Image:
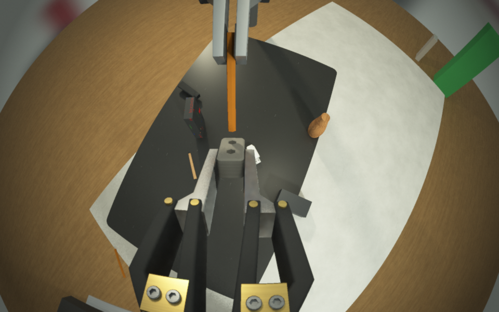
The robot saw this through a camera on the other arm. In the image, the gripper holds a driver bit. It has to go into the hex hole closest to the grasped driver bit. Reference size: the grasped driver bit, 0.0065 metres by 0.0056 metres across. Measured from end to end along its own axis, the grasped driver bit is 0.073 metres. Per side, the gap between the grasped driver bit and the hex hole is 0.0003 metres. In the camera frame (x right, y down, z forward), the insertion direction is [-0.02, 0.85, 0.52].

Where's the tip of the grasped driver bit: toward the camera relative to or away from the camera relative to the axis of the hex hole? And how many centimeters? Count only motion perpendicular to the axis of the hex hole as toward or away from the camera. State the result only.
0.0 cm

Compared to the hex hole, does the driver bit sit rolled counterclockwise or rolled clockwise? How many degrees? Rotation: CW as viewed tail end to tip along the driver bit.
Can't tell exactly from this view: somewhere between 36.0° clockwise and 20.0° counterclockwise. A closer look or another angle would help.
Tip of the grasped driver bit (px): [231, 130]
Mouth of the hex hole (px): [232, 142]
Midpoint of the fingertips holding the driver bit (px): [230, 60]
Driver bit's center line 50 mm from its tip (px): [230, 65]
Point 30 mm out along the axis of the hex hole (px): [231, 105]
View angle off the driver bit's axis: 65.9°
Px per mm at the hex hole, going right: 1.3
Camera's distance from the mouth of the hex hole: 15.8 cm
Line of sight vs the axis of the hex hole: 62.6°

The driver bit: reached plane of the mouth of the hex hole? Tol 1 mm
No
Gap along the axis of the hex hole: 1.0 cm
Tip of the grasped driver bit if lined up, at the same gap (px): [231, 130]
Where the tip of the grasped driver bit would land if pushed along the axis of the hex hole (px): [232, 142]
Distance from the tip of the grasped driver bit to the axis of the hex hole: 0.0 cm
